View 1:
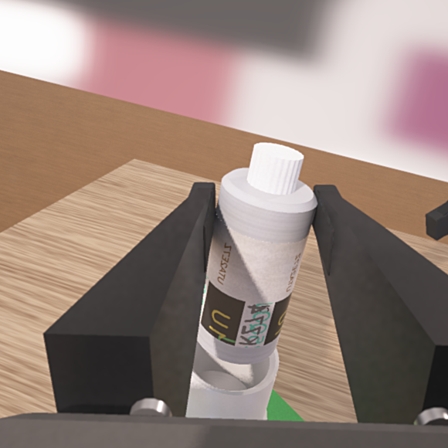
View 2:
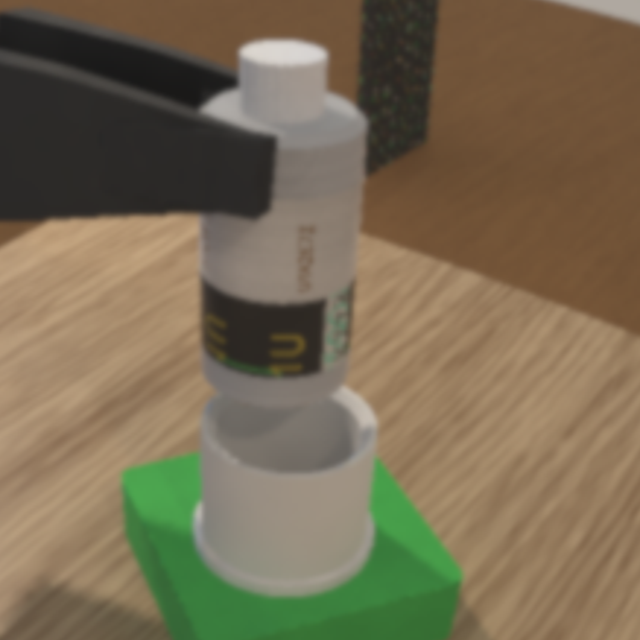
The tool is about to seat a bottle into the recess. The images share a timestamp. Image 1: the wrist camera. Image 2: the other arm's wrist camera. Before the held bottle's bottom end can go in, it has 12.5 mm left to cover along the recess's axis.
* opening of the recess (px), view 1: [229, 349]
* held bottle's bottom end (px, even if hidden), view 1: [234, 332]
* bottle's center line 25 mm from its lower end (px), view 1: [247, 279]
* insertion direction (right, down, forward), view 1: [-0.20, 0.93, 0.30]
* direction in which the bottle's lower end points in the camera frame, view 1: [-0.20, 0.93, 0.30]
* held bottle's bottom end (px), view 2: [274, 372]
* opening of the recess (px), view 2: [289, 422]
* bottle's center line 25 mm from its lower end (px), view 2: [277, 276]
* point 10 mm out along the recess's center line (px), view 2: [290, 387]
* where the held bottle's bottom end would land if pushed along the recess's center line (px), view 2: [272, 417]
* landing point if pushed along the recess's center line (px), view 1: [228, 357]

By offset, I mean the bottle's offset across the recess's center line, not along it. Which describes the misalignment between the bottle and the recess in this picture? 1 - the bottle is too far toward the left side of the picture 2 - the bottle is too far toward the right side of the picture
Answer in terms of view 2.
1

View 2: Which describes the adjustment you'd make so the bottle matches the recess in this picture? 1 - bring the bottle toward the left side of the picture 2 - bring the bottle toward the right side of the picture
2

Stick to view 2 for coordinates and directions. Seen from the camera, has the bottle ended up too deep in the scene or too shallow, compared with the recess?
Too deep

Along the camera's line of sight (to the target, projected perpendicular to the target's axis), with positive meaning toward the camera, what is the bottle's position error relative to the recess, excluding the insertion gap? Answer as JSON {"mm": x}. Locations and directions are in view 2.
{"mm": -2}
